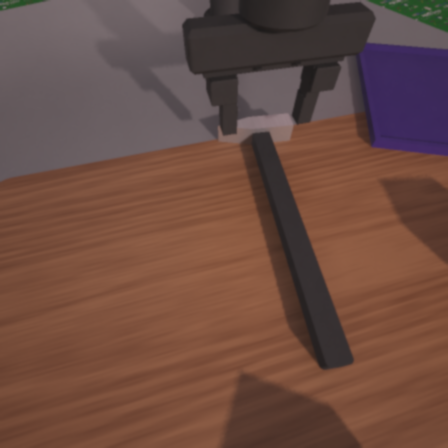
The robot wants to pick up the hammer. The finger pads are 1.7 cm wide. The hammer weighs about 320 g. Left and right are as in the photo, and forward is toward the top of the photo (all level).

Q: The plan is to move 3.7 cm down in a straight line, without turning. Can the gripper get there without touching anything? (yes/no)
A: yes
